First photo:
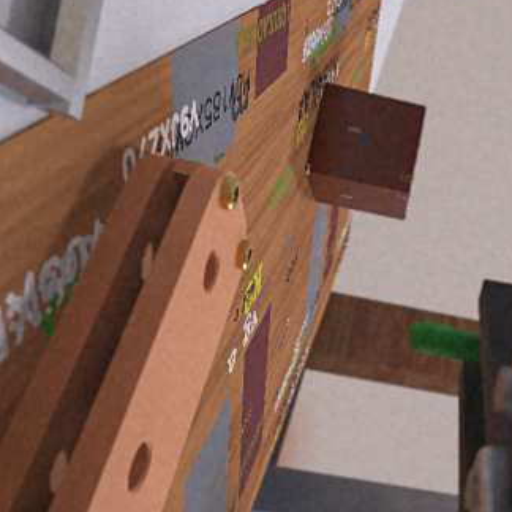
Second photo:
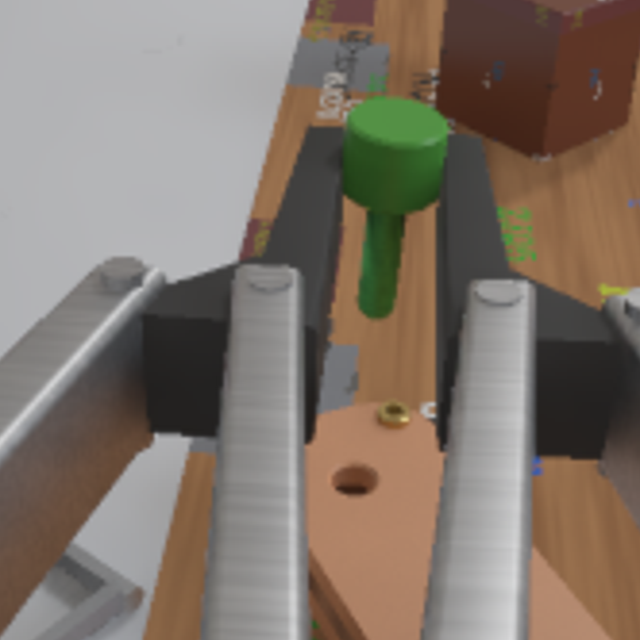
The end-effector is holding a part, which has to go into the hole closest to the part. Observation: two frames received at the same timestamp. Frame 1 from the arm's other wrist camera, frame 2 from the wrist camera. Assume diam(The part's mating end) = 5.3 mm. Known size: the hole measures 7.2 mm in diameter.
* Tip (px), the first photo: (408, 332)
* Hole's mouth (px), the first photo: (211, 270)
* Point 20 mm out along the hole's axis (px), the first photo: (328, 293)
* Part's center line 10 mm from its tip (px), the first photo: (464, 345)
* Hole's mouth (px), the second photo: (353, 478)
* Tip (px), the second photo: (374, 316)
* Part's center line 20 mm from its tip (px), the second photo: (389, 192)
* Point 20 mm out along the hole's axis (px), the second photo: (361, 378)
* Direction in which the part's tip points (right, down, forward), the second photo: [-0.12, 0.85, 0.51]
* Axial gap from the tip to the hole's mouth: 34.9 mm
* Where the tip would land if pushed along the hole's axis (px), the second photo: (359, 502)
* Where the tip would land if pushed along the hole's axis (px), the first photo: (200, 292)
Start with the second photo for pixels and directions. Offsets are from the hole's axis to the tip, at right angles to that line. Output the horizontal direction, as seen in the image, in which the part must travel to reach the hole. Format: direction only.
left
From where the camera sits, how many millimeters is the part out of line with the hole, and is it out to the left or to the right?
1.1 mm, to the right
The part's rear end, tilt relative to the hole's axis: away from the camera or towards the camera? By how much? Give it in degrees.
2.2 degrees towards
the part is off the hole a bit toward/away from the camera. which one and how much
toward, 5.3 mm
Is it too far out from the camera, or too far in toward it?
Too far in toward the camera, 5.3 mm.
